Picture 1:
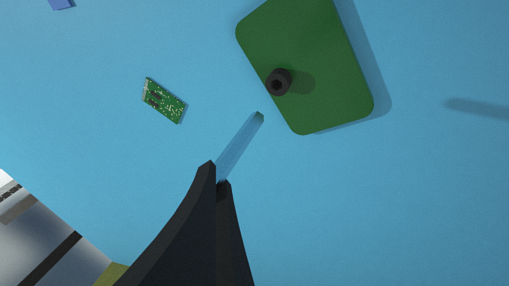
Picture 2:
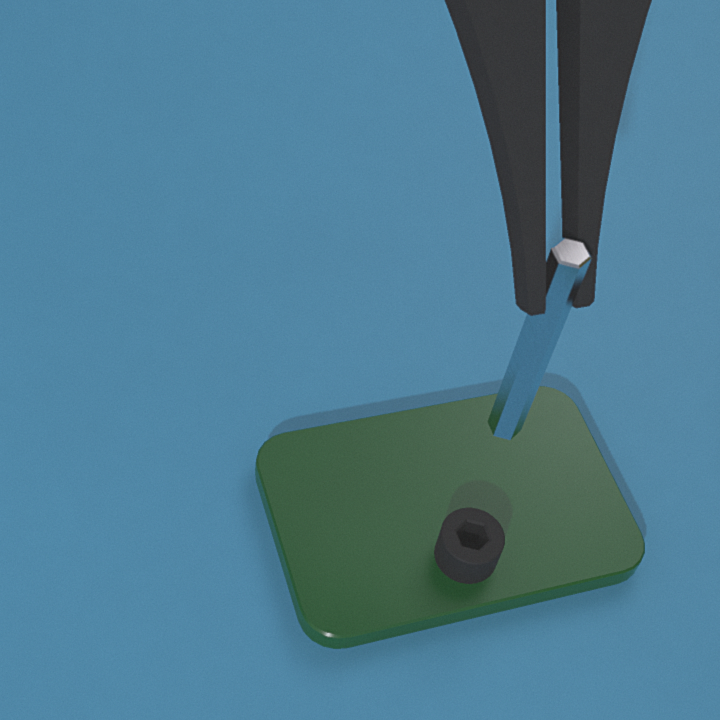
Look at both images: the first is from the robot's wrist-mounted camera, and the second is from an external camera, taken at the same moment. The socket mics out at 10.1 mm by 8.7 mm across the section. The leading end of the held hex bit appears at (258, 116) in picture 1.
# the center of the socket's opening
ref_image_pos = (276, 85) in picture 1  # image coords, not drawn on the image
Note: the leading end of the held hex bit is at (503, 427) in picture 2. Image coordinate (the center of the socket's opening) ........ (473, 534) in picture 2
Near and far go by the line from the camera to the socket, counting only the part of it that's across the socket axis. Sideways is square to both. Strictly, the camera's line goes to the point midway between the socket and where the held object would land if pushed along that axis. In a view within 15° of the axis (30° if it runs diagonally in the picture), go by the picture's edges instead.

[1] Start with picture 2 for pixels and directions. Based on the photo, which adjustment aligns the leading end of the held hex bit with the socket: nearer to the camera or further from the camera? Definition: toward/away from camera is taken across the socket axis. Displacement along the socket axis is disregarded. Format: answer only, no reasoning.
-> nearer
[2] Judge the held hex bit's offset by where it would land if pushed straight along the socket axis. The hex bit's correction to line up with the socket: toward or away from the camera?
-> Toward
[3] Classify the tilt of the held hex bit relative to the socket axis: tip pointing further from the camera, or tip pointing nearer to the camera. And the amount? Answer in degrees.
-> further, 1°
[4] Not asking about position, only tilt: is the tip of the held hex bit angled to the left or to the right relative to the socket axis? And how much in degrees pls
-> left, 1°
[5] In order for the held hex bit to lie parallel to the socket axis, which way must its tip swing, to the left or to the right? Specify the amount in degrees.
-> right, 1°
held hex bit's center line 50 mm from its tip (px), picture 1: (219, 170)
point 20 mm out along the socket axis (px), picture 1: (268, 97)
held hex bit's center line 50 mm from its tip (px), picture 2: (549, 308)
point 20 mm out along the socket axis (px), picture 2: (486, 498)
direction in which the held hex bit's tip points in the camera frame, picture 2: [-0.12, 0.60, 0.79]
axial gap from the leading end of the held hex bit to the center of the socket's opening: 49.9 mm
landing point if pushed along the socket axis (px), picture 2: (468, 524)
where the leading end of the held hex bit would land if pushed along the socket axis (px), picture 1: (280, 83)
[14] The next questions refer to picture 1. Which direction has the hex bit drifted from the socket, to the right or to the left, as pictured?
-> It has drifted to the right.
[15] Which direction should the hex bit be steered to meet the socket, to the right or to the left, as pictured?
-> It should be steered to the left.
